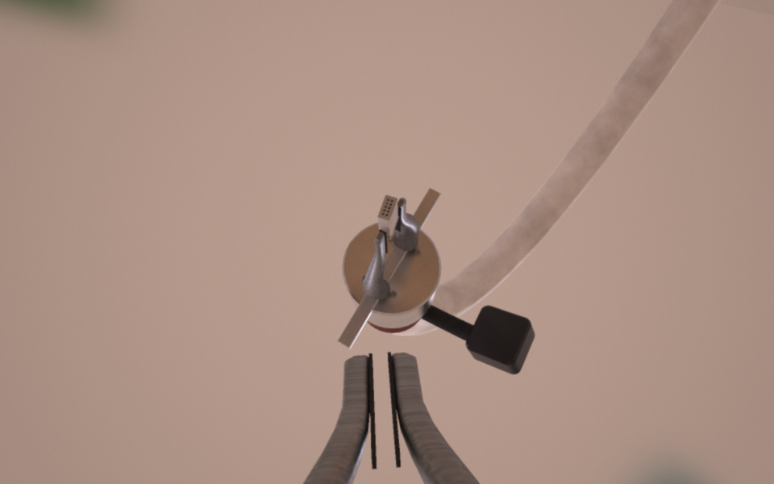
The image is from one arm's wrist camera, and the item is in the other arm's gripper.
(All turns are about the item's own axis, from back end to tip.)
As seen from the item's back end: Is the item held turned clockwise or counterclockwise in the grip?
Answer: Clockwise
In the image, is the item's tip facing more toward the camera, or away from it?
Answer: Toward
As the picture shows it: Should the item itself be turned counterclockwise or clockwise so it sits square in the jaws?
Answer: Clockwise
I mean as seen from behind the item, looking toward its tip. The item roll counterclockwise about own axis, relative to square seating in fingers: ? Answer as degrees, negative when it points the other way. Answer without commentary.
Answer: -11
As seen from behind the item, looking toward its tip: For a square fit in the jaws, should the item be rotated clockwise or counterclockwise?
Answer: Counterclockwise
